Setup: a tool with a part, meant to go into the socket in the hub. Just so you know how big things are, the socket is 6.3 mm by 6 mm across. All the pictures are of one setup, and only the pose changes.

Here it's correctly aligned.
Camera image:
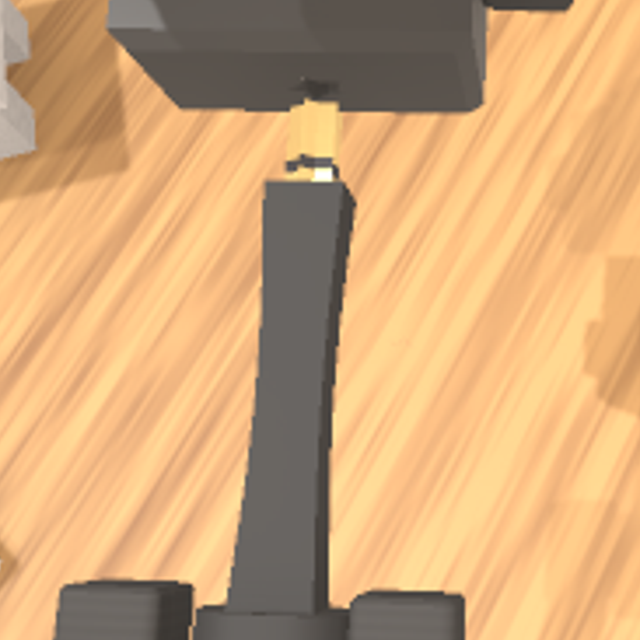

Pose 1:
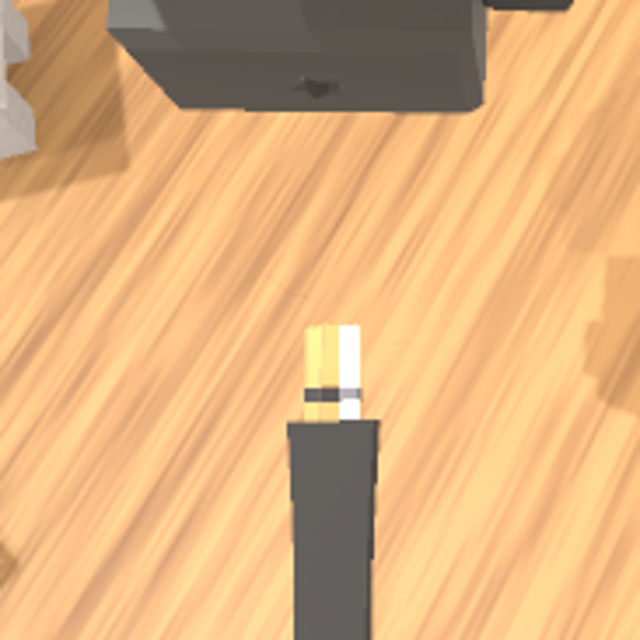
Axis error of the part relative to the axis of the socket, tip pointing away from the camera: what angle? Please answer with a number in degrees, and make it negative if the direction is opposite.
-3.4
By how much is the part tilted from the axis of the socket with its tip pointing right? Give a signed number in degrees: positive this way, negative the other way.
-3.8
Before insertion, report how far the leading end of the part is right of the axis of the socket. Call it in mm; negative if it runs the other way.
3.3

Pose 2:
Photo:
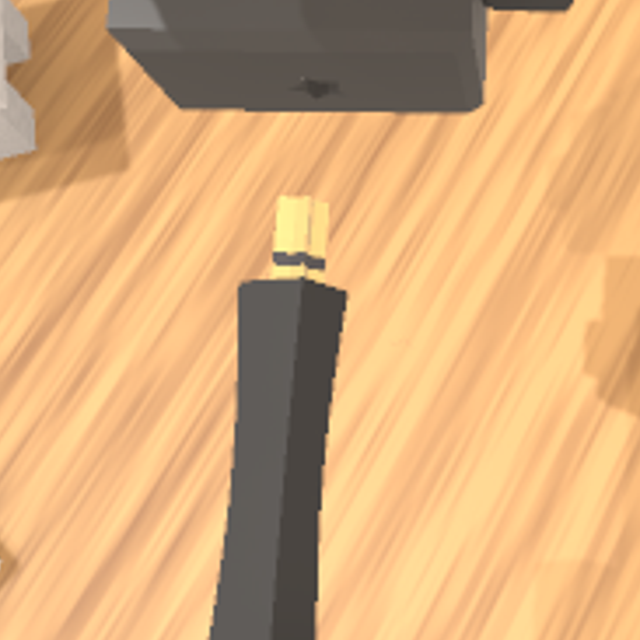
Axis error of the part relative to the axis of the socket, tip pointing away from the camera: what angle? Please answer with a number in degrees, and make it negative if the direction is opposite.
-0.1
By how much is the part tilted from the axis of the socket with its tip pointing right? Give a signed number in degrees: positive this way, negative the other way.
0.4
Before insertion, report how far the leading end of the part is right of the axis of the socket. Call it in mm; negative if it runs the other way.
-0.9

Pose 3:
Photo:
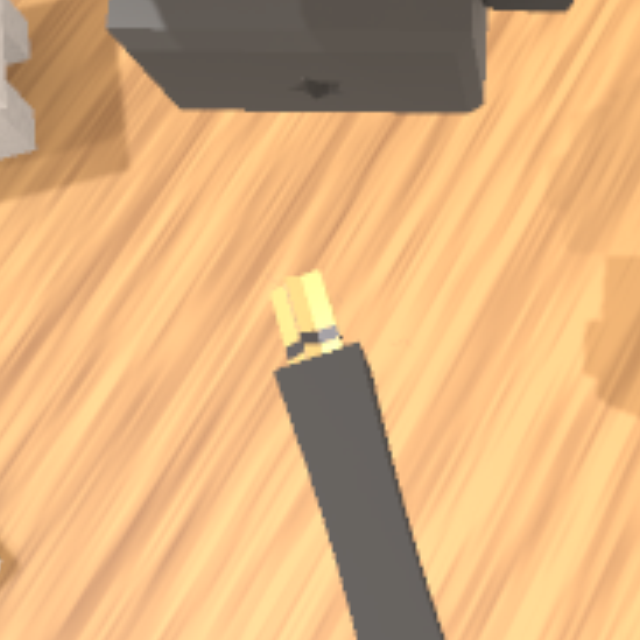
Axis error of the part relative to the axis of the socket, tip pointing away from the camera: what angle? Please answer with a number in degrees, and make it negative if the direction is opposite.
14.2
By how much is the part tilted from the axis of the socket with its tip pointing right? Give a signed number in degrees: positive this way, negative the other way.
-18.8
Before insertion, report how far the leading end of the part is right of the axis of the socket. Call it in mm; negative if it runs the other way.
-0.5

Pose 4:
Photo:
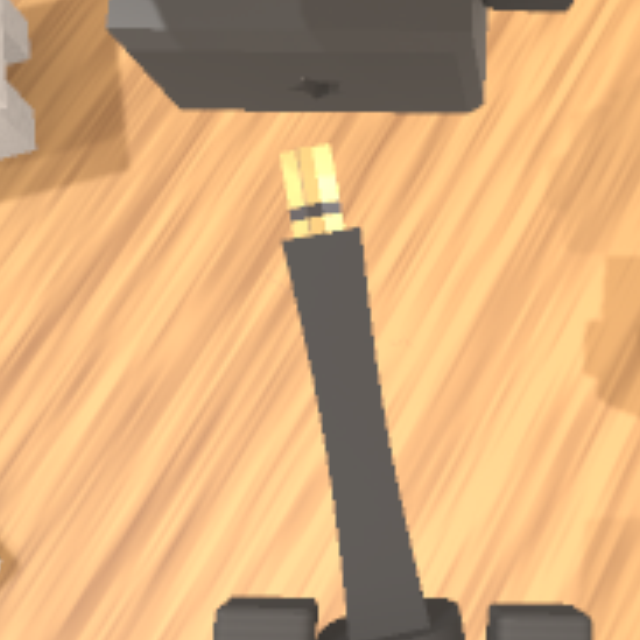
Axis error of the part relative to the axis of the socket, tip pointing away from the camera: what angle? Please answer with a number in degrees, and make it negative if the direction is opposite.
-11.3
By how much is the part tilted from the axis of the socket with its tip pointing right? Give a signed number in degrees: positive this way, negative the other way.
-14.0
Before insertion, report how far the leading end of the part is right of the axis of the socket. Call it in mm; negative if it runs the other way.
-0.7

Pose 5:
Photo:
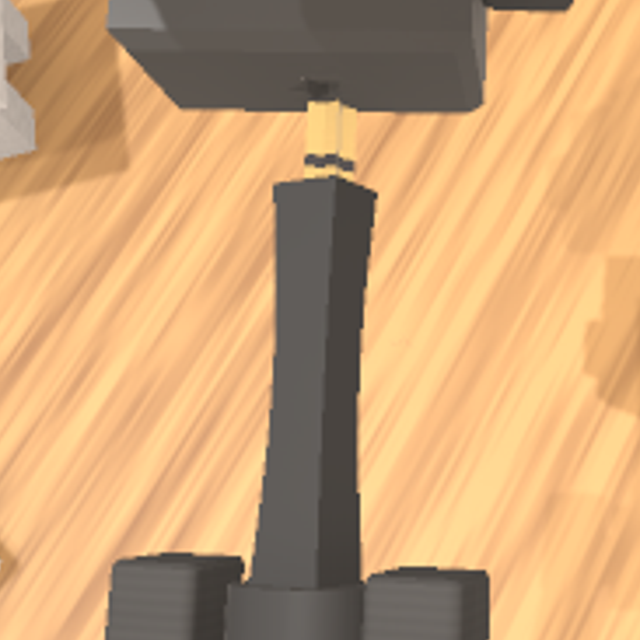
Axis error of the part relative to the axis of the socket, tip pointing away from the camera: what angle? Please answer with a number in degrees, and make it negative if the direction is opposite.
-0.9
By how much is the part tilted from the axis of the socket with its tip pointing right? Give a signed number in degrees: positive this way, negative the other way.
-1.3
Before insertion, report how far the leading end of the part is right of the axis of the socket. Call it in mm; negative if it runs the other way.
1.3

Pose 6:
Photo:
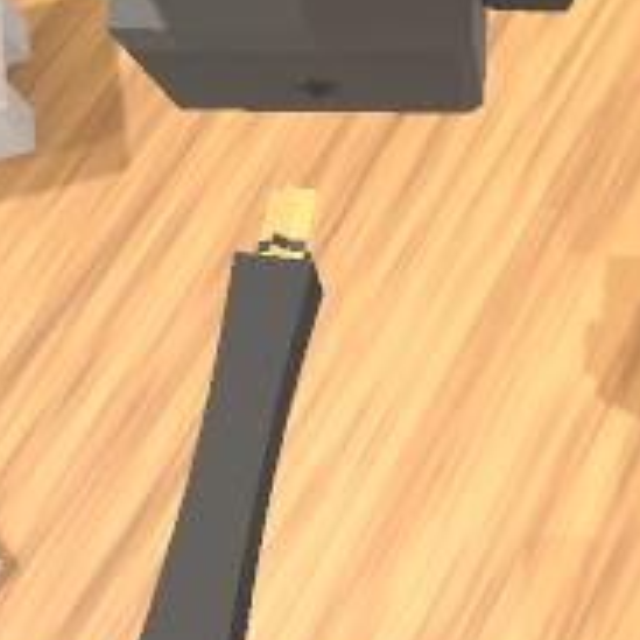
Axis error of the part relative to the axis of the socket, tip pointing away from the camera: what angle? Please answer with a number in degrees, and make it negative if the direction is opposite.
12.0
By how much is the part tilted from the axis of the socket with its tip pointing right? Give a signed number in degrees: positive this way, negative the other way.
7.4
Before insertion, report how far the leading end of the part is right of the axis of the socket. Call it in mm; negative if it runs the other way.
-1.3

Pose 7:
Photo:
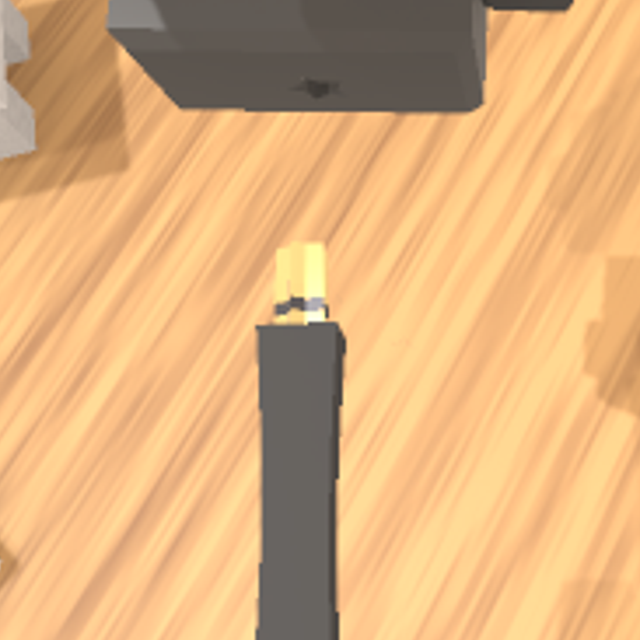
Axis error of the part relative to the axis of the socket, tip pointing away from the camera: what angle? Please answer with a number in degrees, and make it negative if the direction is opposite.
5.6
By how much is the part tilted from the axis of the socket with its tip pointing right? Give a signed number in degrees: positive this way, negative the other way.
-3.5
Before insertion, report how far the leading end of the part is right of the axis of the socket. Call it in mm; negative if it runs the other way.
-0.3
